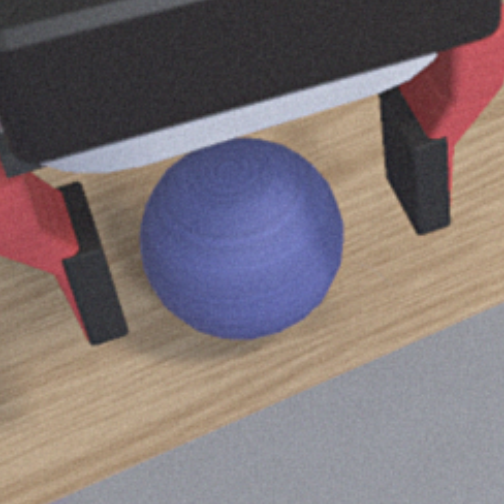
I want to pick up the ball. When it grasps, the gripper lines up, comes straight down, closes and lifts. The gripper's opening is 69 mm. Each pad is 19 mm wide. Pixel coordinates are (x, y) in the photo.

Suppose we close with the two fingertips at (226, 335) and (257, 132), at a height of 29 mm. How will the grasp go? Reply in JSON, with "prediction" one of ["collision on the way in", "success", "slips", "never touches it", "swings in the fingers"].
{"prediction": "success"}
